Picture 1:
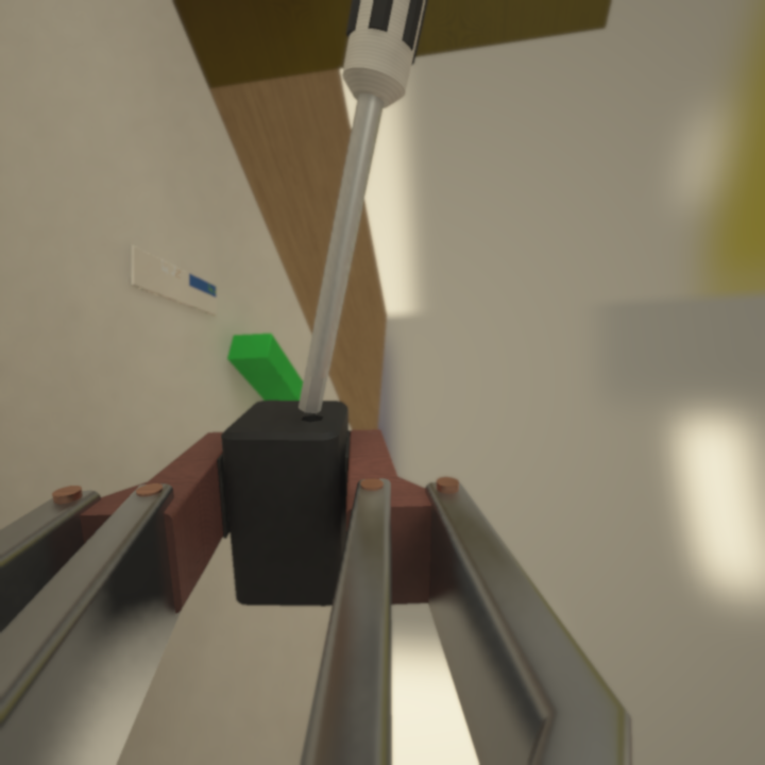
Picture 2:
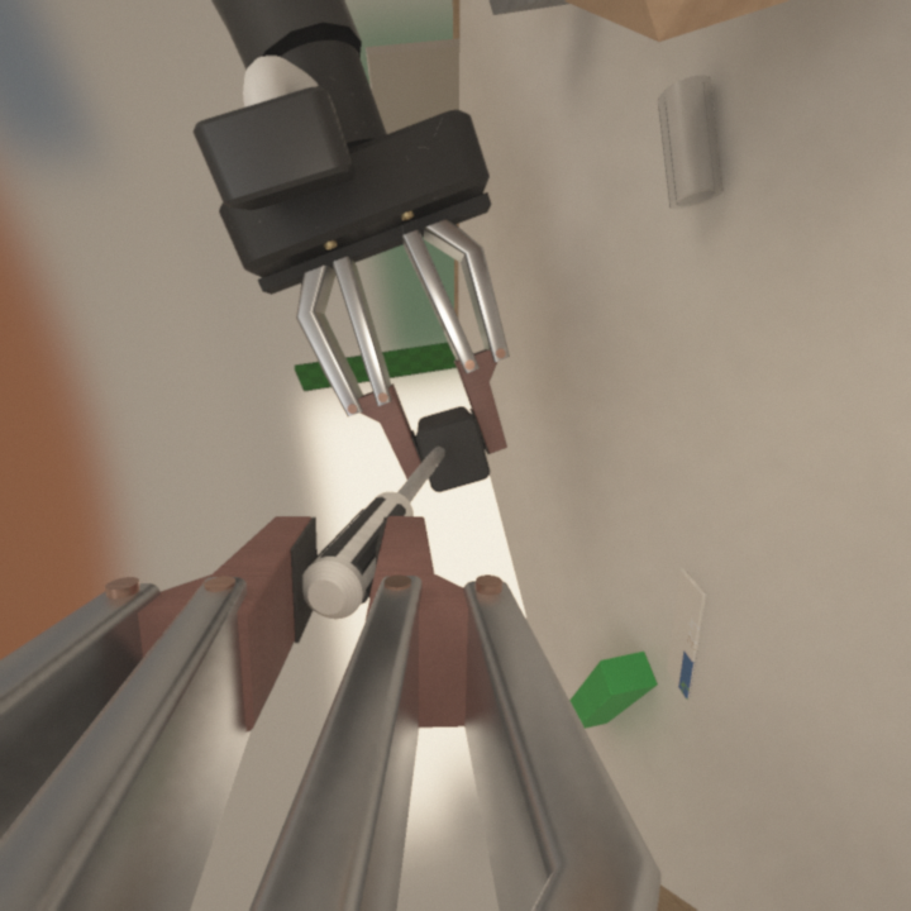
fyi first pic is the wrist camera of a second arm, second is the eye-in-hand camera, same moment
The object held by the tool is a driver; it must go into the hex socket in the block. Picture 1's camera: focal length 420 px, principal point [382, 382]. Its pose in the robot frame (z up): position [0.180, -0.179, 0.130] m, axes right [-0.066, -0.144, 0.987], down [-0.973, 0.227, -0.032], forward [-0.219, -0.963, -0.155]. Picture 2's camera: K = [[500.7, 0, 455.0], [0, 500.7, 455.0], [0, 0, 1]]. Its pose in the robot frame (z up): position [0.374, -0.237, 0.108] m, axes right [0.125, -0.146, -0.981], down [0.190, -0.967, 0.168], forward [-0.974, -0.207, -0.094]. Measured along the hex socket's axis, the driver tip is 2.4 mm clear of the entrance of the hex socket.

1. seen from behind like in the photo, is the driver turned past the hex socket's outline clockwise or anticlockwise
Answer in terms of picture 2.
clockwise
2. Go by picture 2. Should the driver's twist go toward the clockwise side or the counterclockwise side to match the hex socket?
counterclockwise
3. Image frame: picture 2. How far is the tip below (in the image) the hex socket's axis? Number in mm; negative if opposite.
-1
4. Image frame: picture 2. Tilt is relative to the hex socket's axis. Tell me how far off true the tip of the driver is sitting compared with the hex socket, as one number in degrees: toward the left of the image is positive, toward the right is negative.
-13°
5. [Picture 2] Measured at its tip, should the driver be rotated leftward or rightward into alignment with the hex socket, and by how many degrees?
Leftward, 13°
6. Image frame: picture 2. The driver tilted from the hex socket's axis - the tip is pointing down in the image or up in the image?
up
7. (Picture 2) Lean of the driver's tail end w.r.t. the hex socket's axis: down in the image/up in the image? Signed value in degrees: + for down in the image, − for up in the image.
+3
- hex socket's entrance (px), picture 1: [312, 418]
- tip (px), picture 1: [309, 410]
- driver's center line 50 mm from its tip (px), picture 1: [348, 214]
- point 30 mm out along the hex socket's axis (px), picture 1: [307, 304]
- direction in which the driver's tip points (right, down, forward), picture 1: [-0.23, 0.95, 0.23]
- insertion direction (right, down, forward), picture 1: [0.00, 0.97, 0.23]
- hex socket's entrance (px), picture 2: [438, 453]
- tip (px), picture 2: [439, 452]
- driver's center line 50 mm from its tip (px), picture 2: [412, 485]
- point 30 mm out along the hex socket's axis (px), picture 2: [440, 467]
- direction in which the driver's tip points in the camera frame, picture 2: [0.16, -0.25, 0.95]
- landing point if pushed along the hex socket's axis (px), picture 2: [439, 451]
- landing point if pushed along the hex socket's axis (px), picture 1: [309, 419]
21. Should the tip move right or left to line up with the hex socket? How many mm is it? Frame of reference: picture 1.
right, 1 mm
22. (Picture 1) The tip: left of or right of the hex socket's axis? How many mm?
left, 1 mm
